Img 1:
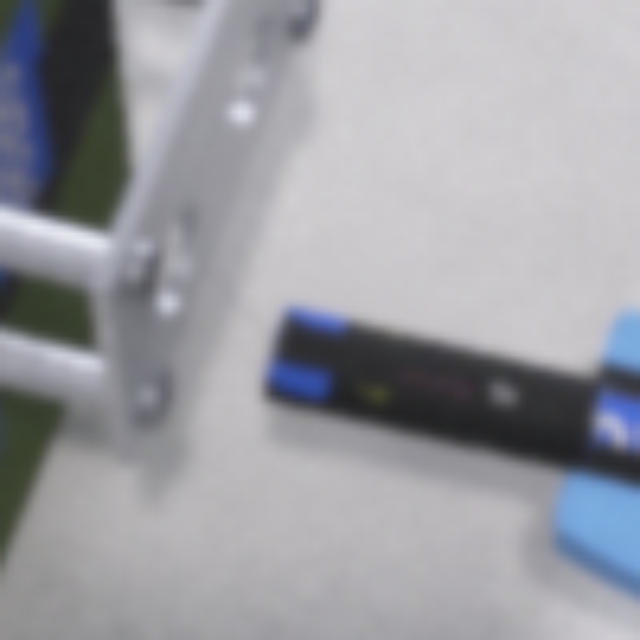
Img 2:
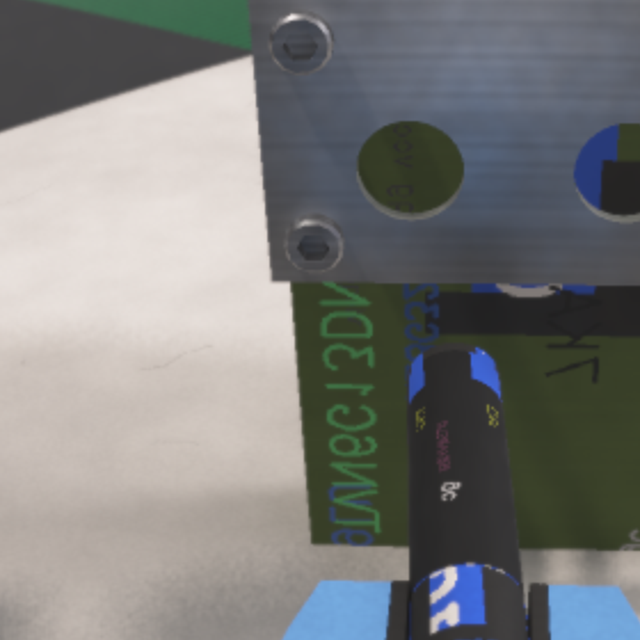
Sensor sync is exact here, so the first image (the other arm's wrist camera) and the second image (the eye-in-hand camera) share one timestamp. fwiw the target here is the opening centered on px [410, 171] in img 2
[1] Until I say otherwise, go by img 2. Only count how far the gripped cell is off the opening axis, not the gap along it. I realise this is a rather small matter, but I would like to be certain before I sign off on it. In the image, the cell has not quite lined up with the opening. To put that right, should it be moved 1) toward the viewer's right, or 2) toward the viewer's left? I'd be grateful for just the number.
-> 2
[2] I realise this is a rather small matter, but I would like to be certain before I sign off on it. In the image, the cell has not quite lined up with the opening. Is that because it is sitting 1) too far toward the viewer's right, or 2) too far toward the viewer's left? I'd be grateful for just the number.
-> 1
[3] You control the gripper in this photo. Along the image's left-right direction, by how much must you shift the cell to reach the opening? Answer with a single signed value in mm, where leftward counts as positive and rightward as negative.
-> +6 mm
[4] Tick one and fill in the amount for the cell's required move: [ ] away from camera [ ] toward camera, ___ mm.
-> Toward camera, 22 mm
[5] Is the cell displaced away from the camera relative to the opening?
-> Yes
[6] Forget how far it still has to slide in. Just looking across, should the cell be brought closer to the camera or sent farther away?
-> closer
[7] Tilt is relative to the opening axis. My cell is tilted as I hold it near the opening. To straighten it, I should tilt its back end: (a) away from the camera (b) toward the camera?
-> b
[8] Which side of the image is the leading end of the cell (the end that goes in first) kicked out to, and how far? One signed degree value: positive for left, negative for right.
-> 4°
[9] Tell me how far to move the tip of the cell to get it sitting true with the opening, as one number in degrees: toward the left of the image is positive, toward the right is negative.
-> -4°
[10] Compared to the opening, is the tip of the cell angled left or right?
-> Left.
